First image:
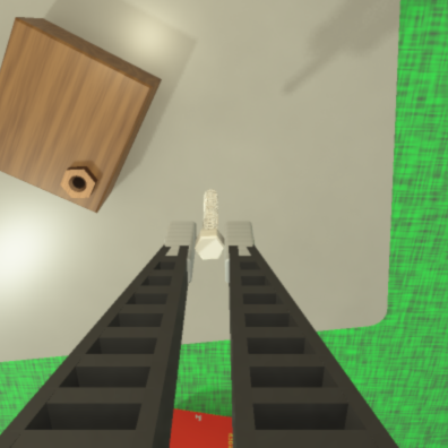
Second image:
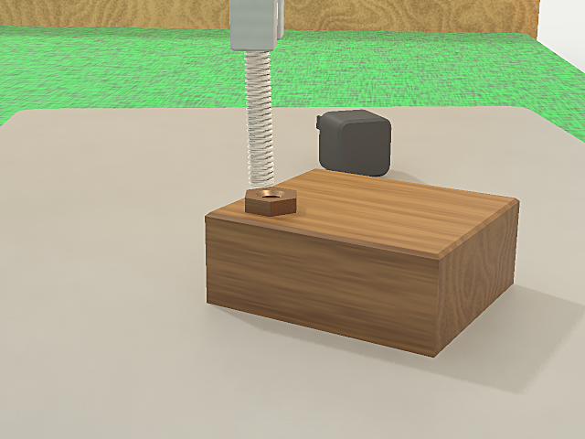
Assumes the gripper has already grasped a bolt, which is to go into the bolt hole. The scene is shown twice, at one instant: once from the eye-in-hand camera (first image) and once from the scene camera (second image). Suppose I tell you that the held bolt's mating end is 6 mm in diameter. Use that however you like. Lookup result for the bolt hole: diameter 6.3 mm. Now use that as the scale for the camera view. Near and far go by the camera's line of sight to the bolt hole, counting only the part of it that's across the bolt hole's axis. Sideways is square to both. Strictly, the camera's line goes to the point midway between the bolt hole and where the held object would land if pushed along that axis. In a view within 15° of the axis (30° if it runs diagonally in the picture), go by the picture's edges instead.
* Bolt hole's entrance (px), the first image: (77,184)
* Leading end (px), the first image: (210,195)
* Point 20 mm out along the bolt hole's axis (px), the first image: (61,200)
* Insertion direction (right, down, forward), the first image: [0.00, -0.36, 0.93]
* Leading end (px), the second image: (261,183)
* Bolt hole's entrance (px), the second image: (271,193)
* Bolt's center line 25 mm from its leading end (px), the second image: (257,73)
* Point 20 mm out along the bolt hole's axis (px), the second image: (270,128)
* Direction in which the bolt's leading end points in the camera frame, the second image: [0.02, 0.95, 0.31]
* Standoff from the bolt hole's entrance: 2.11 cm
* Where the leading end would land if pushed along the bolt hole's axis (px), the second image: (262,271)
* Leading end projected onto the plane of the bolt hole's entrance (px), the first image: (212,177)
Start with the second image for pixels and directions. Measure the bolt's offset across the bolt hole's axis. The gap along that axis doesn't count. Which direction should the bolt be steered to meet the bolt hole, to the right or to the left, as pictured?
It should be steered to the right.
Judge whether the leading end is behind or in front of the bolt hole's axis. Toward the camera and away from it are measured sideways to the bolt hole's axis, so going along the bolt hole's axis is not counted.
In front
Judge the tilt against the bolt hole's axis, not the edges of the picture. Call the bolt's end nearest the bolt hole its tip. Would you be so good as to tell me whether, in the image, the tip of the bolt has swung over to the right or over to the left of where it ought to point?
It has swung 2° over to the right.
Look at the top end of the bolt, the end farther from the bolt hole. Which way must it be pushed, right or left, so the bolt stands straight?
Right
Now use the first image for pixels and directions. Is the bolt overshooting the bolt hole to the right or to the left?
right
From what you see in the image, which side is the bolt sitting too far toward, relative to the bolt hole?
The right
